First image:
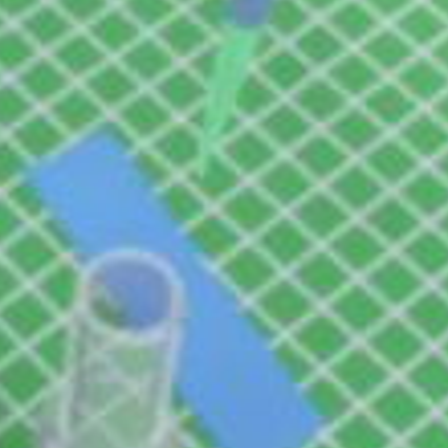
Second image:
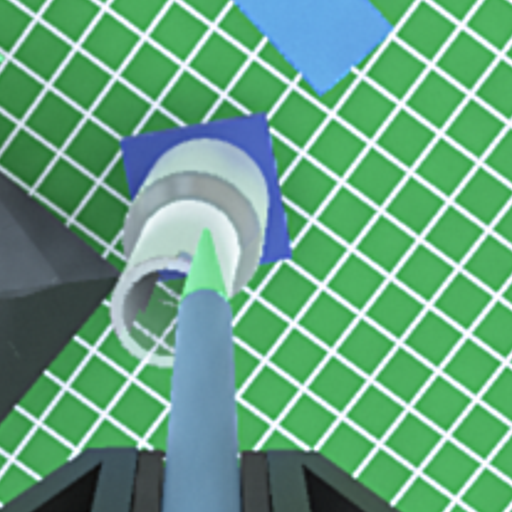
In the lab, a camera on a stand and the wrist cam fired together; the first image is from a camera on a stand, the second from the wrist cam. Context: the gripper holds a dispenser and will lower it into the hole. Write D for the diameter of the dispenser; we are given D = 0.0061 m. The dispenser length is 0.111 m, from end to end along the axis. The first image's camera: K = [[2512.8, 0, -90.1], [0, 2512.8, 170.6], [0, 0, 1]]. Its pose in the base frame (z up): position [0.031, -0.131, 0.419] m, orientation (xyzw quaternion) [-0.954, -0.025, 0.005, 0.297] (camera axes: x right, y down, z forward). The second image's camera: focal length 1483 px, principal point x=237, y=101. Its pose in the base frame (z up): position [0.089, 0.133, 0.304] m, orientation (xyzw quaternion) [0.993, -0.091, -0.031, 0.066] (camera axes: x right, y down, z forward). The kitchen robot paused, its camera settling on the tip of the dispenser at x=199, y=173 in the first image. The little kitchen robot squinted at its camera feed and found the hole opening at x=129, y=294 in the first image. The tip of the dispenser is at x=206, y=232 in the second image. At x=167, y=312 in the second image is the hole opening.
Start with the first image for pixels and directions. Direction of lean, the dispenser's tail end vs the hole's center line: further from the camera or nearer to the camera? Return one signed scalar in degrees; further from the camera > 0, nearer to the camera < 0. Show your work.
If it were straight, the dispenser would be seen about 35° from end-on
It's seen about 35° from end-on
Its tail end leans 35 - 35 = 0°
So: 0

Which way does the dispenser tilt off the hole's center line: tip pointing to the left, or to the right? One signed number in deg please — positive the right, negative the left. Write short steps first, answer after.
Tip at x=199, y=173
30 mm back along its center line: x=233, y=58
If it were straight, that would be at x=219, y=55
The difference has a component of 13.8 px to the right
At about 7.02 px/mm, that's 13.8 / 7.02 = 2.0 mm
Its tail end leans asin(2.0 / 30) = 4° that way, so its tip points to the left
So: -4

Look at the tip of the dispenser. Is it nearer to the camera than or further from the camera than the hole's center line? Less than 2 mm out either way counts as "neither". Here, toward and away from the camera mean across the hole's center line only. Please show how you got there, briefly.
The first image: tip at x=199, y=173, hole at x=129, y=294
The second image: tip at x=206, y=232, hole at x=167, y=312
Let g be the gap along the axis, d the offset away from the first image's camera, and s the offset to the right in the first image
s ≈ 7.5 mm
In the first image it looks 19.9 mm out along the axis: 0.53 g + 0.85 d - 0.02 s = 19.9
In the second image it looks -12.2 mm out along the axis: 0.29 g - 0.89 d - 0.35 s = -12.2
Solving: g = 13.5 mm, d = 15.2 mm
So: Further

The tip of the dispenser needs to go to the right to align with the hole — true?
No
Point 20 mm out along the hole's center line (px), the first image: x=140, y=223
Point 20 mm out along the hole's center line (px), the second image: x=153, y=353
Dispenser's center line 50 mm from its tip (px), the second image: x=204, y=340
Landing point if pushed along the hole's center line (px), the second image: x=212, y=211
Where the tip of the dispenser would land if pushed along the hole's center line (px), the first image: x=190, y=222

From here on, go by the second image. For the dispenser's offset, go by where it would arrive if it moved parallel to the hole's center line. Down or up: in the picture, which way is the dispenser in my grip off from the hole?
up
